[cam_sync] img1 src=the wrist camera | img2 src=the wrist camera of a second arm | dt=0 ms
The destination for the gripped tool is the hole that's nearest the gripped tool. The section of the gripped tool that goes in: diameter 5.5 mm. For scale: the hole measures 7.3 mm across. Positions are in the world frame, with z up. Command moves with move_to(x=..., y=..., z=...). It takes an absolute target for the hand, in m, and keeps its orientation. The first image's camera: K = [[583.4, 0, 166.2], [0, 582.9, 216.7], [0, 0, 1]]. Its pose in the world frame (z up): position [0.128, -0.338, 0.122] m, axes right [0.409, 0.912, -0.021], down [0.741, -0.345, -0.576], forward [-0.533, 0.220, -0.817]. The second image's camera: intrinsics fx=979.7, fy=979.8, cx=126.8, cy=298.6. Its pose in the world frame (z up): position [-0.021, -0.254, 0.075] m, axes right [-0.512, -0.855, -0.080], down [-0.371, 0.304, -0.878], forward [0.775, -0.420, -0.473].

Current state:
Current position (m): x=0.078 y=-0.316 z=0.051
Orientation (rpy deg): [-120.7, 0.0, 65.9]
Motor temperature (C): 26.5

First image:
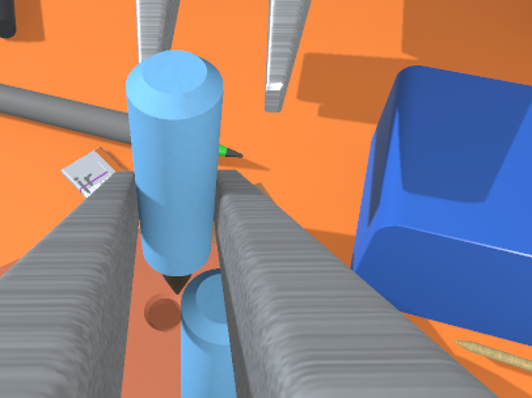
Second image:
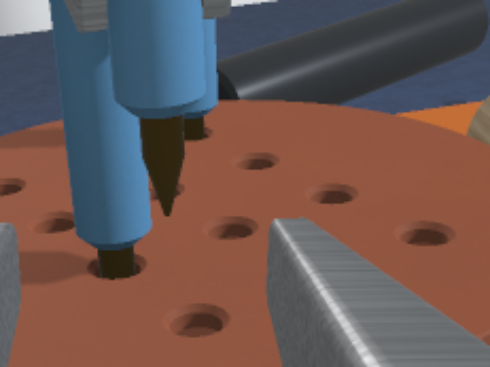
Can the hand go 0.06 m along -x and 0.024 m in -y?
move_to(x=0.018, y=-0.340, z=0.051)
